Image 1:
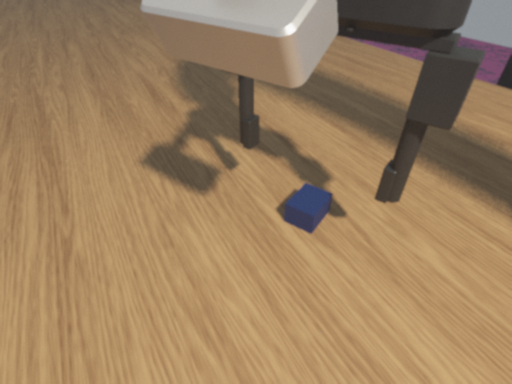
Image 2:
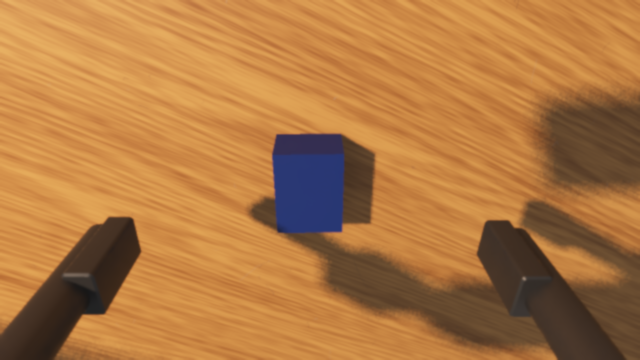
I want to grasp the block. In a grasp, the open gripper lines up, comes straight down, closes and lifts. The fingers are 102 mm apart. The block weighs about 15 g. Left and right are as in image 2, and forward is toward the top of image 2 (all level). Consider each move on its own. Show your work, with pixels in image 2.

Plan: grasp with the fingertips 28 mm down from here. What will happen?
Open fingertips: [168, 187] and [451, 190]
Their height above the table: 24 mm
Way in: clear.
Between the pads: nothing. They close 5 mm short of it.
Answer: The fingers miss it, and close on air.

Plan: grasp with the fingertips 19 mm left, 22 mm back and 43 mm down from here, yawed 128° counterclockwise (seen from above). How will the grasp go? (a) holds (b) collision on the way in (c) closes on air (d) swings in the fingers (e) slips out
Open fingertips: [176, 124] and [338, 287]
Their height above the table: 9 mm
Way in: clear.
The fingers overlap it by 11 mm from their tips.
They meet a corner or a slope.
That's too steep for friction to hold.
Answer: e

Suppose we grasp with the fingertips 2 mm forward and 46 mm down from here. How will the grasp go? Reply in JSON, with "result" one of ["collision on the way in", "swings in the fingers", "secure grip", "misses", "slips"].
Open fingertips: [181, 161] and [439, 164]
Their height above the table: 6 mm
Way in: clear.
The fingers overlap it by 13 mm from their tips.
Width at the pads: 25 mm
Once gripped, the pads press on it head-on.
Weight: about 15 g
Center of mass: [309, 183], 7 mm horizontally from the middle of where it's gripped
The pads can hold that.
Answer: {"result": "secure grip"}

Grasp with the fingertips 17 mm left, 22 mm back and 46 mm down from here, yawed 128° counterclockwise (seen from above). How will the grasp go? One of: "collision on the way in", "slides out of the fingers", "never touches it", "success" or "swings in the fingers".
Open fingertips: [183, 122] and [341, 284]
Their height above the table: 6 mm
Way in: clear.
The fingers overlap it by 13 mm from their tips.
They meet a corner or a slope.
That's too steep for friction to hold.
Answer: slides out of the fingers

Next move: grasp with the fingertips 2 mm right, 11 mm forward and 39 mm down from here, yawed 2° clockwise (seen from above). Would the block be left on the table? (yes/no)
Open fingertips: [176, 143] and [451, 155]
Their height above the table: 13 mm
Way in: clear.
The fingers overlap it by 6 mm from their tips.
Width at the pads: 25 mm
Once gripped, the pads press on it head-on.
Weight: about 15 g
Center of mass: [309, 183], 15 mm horizontally from the middle of where it's gripped
The pads can hold that.
Answer: no
